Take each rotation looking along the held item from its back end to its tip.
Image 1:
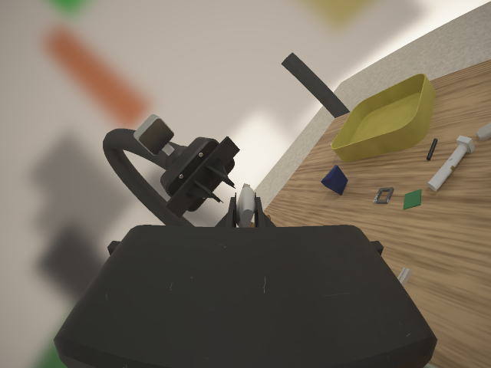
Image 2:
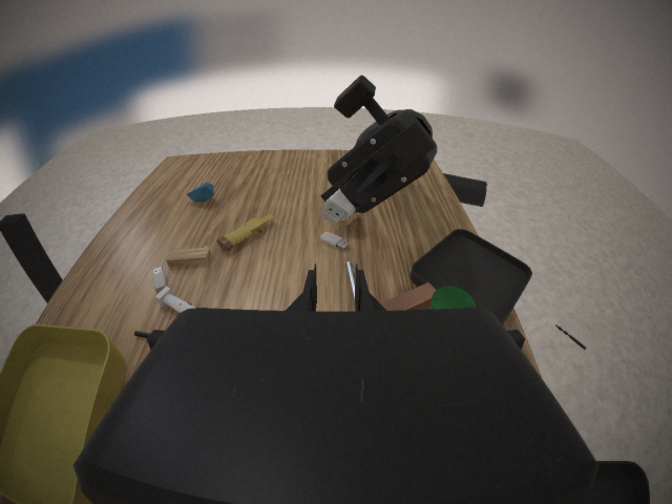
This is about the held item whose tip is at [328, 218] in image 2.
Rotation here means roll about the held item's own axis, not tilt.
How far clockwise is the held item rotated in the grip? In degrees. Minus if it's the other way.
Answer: 18.2
